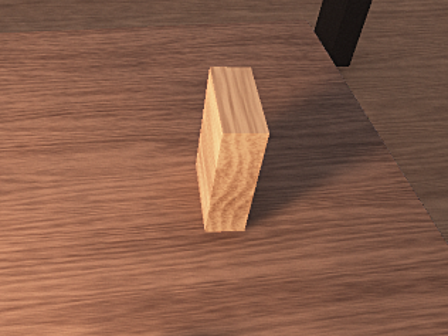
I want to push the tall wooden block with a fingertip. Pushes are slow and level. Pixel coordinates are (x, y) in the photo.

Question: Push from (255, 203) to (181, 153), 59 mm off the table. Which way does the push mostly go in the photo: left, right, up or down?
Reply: left

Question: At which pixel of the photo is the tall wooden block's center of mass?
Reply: (227, 151)

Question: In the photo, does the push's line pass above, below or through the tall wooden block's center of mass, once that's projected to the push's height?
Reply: Below it

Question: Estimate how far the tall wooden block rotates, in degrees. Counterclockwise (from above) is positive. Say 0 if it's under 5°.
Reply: -55
